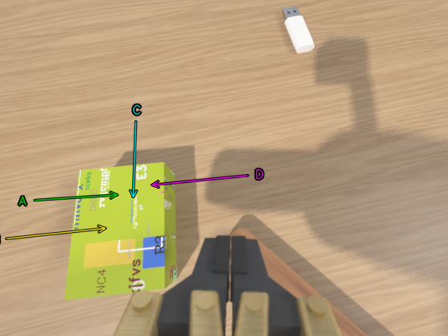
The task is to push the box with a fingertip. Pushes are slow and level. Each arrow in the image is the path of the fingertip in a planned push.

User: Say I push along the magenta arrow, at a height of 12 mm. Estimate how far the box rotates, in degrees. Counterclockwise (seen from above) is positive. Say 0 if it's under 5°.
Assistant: 26
